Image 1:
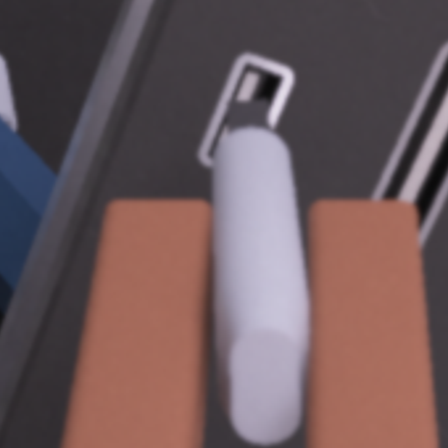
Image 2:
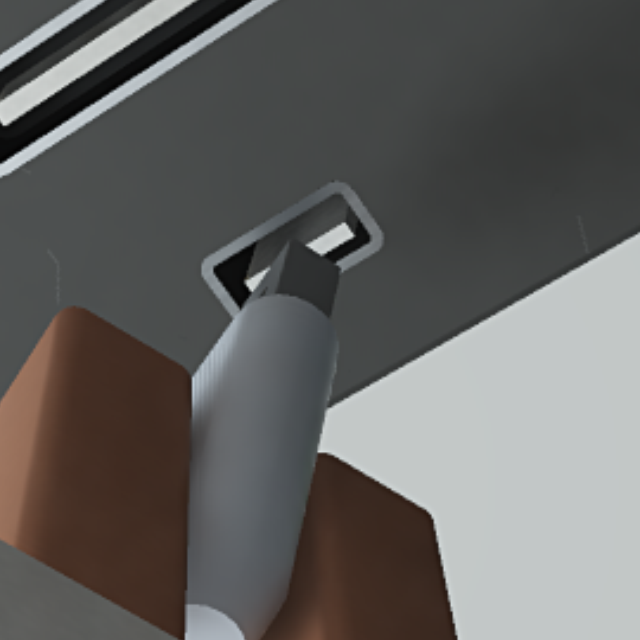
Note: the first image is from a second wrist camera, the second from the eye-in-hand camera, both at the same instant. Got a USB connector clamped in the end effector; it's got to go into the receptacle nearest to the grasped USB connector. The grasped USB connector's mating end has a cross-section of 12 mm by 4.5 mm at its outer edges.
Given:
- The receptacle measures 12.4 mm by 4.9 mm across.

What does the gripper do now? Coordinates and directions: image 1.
Turn the USB connector 22.9° clockwise, as seen from its rear end. Then push it straight in.

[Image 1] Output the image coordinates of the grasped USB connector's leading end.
(248, 151)

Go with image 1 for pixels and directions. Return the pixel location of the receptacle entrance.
(245, 116)

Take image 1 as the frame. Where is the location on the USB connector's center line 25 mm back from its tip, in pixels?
(255, 251)

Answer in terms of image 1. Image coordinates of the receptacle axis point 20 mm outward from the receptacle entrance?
(250, 186)

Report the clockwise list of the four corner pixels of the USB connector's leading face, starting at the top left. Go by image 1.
(225, 99), (268, 98), (270, 202), (229, 203)

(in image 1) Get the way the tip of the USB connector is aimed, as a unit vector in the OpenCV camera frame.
[-0.06, -0.45, 0.89]

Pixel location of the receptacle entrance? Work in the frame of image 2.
(291, 254)

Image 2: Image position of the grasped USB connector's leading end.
(274, 312)

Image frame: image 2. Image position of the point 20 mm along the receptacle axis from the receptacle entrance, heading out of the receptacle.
(261, 363)

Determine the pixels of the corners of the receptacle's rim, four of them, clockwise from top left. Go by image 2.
(210, 268), (339, 190), (374, 239), (245, 316)

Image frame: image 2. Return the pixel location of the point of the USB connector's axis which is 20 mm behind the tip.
(240, 433)

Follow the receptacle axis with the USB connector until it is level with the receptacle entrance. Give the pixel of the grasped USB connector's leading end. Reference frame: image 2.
(290, 255)

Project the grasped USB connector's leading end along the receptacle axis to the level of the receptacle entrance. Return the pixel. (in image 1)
(245, 115)
